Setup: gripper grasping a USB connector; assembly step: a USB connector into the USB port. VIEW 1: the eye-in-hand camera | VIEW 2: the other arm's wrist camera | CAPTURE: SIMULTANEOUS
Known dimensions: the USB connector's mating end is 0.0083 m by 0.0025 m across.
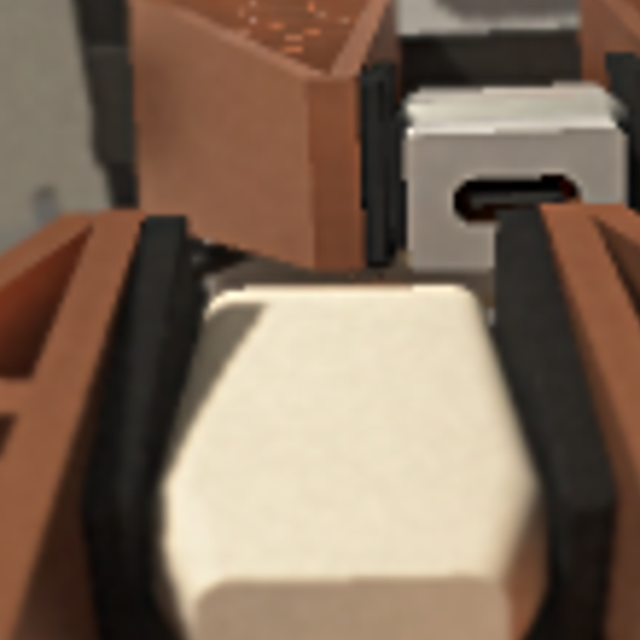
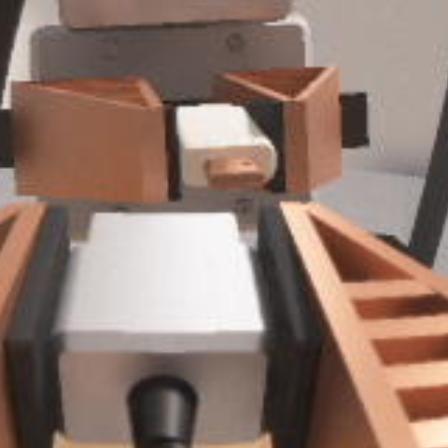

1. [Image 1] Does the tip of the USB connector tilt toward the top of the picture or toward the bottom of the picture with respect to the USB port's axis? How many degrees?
Up, 5°

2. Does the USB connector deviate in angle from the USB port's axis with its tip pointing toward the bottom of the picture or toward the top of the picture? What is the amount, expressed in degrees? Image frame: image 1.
Up, 5°

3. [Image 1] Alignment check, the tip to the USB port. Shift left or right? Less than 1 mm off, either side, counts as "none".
Right

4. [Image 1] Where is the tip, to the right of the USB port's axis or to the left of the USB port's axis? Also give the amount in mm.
Left, 10.4 mm

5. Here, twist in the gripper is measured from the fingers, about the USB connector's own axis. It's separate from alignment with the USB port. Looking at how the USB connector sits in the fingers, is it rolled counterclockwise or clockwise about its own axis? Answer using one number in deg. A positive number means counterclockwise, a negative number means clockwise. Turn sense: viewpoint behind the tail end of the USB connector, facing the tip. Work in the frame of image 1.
0

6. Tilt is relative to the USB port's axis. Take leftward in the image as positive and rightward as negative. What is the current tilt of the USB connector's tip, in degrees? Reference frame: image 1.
5°

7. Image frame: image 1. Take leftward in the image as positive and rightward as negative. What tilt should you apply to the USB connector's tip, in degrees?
-5°

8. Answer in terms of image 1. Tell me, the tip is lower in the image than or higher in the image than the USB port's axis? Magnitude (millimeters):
Lower, 2.5 mm
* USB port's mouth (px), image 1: (516, 200)
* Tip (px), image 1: (344, 304)
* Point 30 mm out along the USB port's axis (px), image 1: (538, 285)
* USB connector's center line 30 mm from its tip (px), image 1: (349, 549)
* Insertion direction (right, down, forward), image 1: [0.05, -0.03, 1.00]
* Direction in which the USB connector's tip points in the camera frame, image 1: [-0.03, -0.12, 0.99]
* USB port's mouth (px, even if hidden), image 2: (163, 253)
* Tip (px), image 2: (237, 180)
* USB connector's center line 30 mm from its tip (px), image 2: (208, 126)
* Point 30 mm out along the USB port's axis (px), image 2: (163, 149)
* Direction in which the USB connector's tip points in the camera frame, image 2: [0.07, 0.22, -0.97]
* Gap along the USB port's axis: 23.3 mm
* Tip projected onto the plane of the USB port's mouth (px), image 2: (257, 268)
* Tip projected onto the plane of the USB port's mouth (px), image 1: (370, 234)

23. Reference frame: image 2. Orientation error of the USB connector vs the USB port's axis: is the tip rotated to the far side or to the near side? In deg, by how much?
Near side, 5°

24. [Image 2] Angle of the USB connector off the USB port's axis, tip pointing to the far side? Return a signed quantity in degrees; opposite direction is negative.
-5
